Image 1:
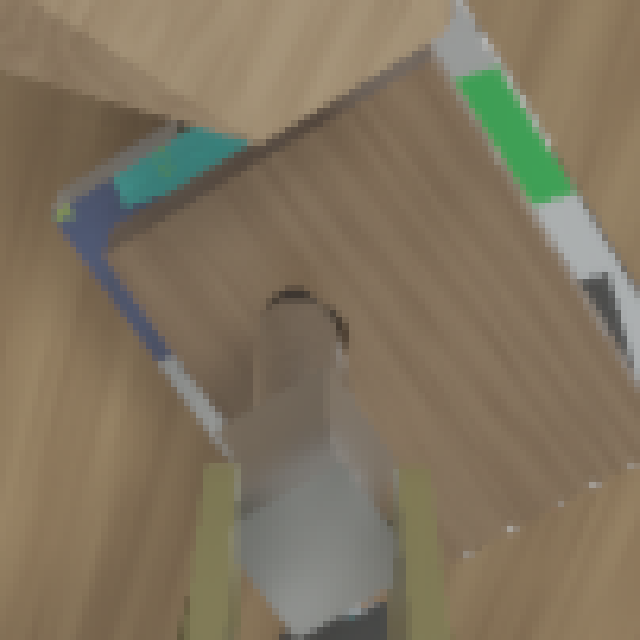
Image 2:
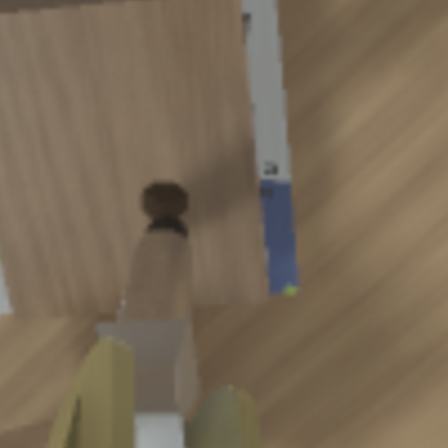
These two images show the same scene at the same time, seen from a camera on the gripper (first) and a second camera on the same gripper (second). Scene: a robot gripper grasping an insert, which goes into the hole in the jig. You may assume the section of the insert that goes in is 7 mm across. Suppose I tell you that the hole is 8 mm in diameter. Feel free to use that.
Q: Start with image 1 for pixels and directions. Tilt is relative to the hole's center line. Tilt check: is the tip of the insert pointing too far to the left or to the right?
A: left

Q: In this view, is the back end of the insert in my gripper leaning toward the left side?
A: No

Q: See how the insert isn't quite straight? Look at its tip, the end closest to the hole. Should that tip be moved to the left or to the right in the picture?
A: Right

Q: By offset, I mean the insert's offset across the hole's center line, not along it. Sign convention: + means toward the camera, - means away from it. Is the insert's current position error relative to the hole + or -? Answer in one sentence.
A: The error is +.

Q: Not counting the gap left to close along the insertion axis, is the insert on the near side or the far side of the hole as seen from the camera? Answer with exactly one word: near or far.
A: near

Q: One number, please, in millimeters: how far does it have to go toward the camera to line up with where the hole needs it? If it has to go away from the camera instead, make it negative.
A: -3.8 mm

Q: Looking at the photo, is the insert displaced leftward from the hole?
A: Yes

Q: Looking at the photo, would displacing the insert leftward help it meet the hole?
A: No

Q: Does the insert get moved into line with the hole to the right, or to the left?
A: right
